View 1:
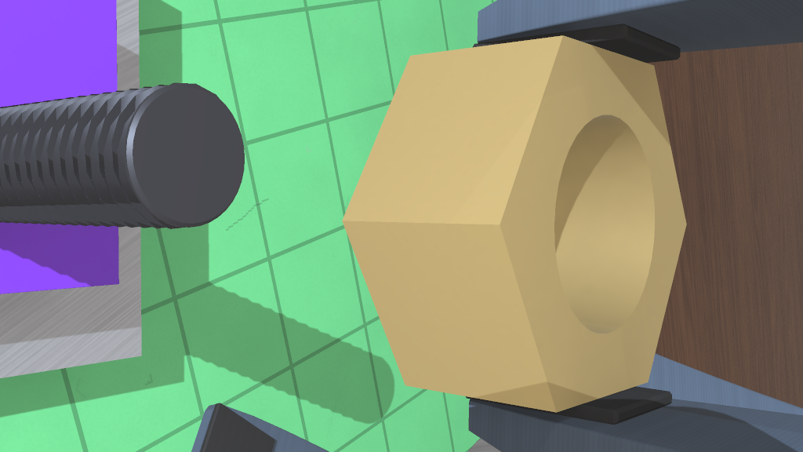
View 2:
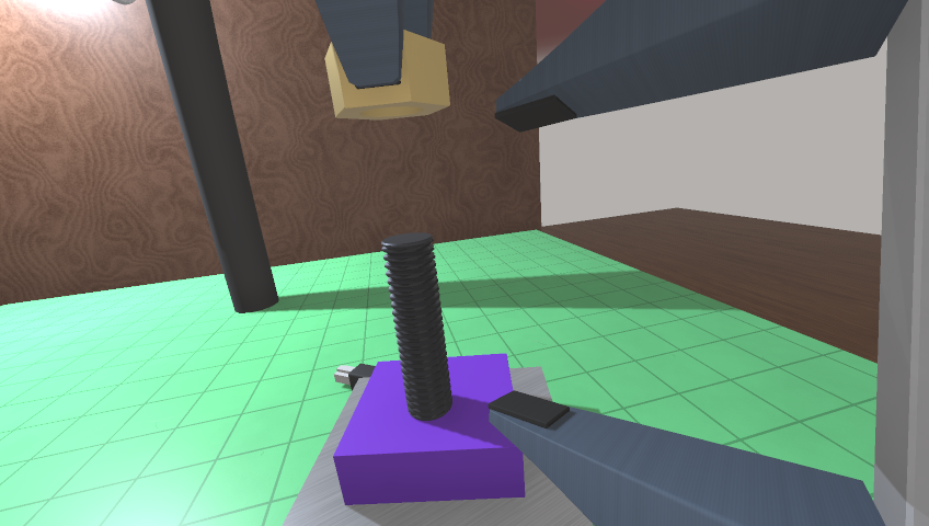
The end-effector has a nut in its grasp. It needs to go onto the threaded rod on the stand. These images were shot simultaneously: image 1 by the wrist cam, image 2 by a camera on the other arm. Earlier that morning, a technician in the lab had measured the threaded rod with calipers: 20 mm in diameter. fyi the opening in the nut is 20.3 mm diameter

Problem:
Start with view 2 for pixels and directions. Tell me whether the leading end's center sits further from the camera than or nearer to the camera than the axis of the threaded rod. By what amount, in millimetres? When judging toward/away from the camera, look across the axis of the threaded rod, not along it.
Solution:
8 mm nearer

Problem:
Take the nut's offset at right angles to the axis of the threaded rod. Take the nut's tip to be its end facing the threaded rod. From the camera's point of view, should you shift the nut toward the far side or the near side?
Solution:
The far side

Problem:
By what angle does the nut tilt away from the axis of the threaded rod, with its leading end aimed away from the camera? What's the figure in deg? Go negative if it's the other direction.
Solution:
0

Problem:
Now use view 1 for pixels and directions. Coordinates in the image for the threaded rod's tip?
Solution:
[191, 155]

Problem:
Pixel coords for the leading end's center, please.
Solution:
[461, 221]

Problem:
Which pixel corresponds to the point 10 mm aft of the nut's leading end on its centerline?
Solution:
[543, 223]

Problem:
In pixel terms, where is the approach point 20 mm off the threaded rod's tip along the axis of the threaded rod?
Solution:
[295, 150]

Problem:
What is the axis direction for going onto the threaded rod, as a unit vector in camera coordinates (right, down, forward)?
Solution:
[-0.77, -0.02, 0.64]

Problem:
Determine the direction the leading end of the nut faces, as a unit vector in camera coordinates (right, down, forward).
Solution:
[-0.77, -0.02, 0.64]

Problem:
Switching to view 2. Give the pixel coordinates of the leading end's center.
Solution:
[392, 112]

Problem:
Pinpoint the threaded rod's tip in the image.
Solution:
[406, 237]

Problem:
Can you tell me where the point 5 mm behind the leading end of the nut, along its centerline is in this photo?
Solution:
[389, 94]

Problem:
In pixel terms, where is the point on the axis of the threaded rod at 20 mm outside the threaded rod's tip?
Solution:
[399, 183]

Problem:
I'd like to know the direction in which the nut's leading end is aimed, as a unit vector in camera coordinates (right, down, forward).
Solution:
[0.09, 0.95, 0.28]

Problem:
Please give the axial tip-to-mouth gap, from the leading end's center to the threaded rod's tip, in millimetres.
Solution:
42

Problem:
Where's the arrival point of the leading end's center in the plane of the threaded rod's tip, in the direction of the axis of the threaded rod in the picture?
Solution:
[410, 242]

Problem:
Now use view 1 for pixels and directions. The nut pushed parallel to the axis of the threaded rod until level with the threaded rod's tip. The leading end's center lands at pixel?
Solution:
[208, 215]
